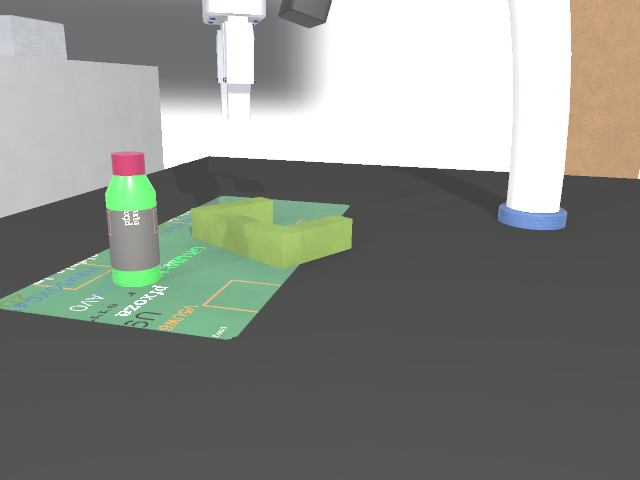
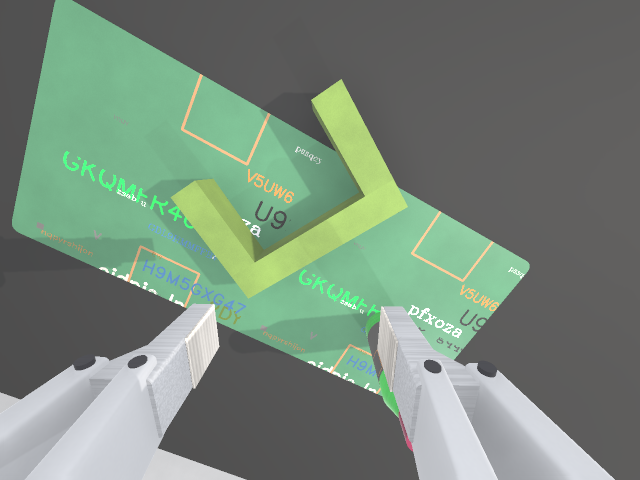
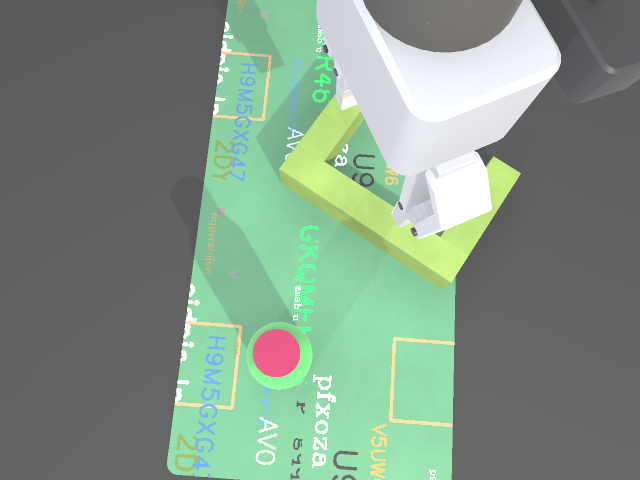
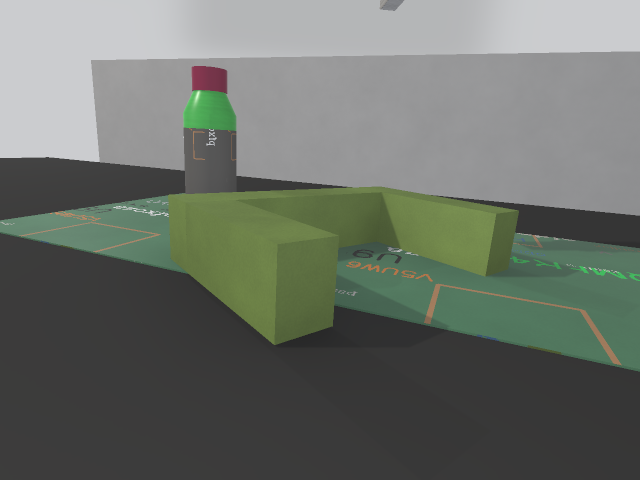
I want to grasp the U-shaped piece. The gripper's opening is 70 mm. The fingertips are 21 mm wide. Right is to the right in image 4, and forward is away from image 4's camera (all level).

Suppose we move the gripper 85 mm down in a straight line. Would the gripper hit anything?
No.
